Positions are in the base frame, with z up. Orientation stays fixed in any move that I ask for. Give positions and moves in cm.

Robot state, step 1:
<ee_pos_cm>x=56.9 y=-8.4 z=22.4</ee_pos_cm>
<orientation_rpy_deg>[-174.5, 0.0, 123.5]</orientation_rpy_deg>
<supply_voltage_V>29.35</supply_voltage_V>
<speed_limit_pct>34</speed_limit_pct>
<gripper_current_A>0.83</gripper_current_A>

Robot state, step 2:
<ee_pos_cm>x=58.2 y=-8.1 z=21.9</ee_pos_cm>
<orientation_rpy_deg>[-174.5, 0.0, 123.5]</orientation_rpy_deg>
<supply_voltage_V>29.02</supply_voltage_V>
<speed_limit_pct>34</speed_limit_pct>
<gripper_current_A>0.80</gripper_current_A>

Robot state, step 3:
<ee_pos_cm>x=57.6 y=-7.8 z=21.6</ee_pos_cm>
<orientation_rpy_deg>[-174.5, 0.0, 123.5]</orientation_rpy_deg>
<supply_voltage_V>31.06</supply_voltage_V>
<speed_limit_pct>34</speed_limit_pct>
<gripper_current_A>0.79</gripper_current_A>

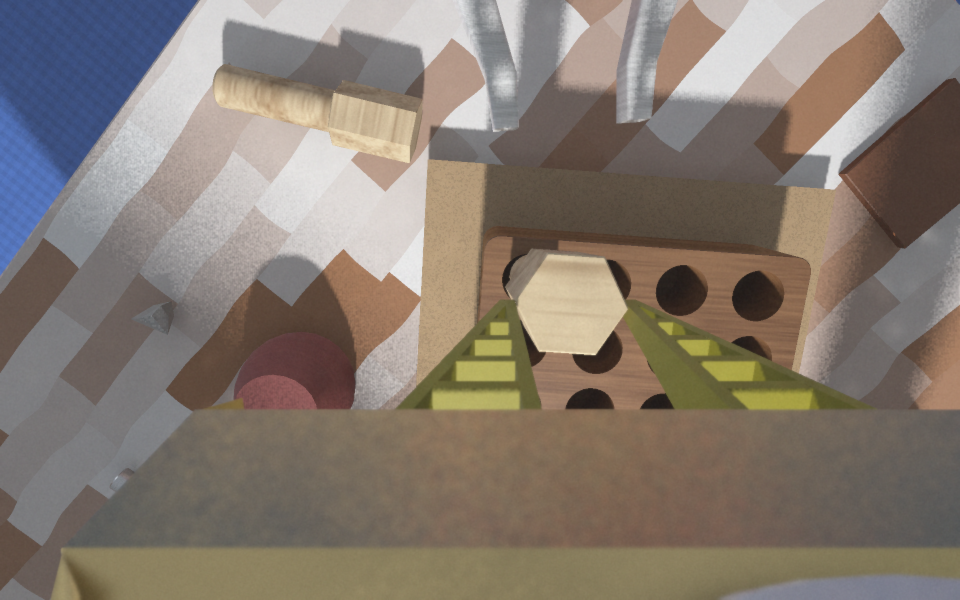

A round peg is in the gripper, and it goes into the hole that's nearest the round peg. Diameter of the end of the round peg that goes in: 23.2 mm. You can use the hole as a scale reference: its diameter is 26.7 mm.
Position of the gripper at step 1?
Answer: x=56.9 y=-8.4 z=22.4
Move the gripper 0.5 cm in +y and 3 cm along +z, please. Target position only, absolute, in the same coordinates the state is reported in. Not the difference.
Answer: x=57.6 y=-7.3 z=24.6
